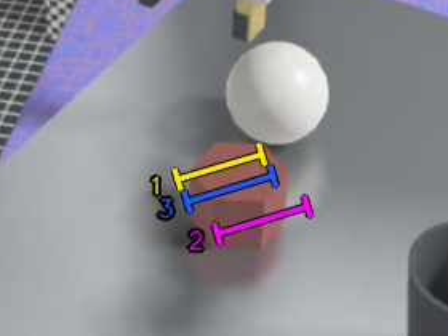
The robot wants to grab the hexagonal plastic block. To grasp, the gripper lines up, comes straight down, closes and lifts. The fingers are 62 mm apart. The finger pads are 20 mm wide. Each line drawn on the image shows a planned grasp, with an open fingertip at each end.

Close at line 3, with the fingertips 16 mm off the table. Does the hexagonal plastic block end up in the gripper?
Yes
